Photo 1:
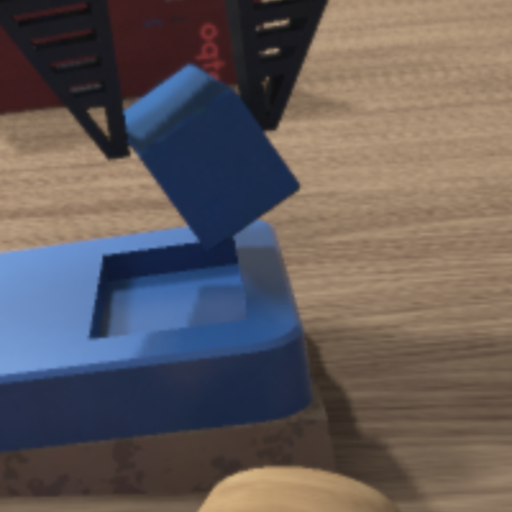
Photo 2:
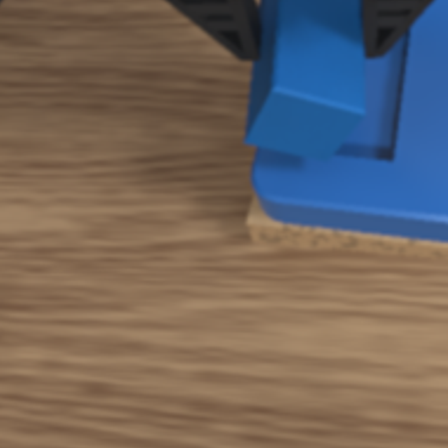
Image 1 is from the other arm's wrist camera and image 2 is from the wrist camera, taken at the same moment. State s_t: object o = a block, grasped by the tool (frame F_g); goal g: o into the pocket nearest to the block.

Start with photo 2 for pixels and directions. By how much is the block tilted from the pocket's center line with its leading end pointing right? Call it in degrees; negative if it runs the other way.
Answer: -26

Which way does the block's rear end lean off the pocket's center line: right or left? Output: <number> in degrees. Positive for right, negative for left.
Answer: +26

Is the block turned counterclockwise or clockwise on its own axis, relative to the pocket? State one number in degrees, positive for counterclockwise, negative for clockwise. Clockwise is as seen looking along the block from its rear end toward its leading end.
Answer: +9

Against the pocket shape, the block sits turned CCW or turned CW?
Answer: CCW

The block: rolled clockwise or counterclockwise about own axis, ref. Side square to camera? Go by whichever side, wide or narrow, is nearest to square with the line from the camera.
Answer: counterclockwise

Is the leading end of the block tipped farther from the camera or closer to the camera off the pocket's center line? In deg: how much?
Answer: farther, 4°

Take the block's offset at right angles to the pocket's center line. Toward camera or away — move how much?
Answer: 7.3 mm away from the camera.

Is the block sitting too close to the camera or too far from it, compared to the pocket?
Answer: Too close
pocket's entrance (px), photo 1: [167, 283]
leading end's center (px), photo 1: [232, 197]
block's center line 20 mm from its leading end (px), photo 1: [167, 105]
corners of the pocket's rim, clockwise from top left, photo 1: [103, 255], [234, 236], [248, 319], [88, 339]
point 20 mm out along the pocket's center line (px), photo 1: [149, 171]
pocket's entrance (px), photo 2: [355, 75]
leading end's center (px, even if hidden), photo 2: [291, 75]
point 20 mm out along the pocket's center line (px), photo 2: [353, 15]
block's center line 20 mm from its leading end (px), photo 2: [323, 16]
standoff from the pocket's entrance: 10.8 mm
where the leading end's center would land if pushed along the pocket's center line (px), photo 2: [296, 104]
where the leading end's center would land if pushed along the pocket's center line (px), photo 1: [240, 256]

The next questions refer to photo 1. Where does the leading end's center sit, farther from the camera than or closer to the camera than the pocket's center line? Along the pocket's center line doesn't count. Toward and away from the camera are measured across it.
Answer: farther
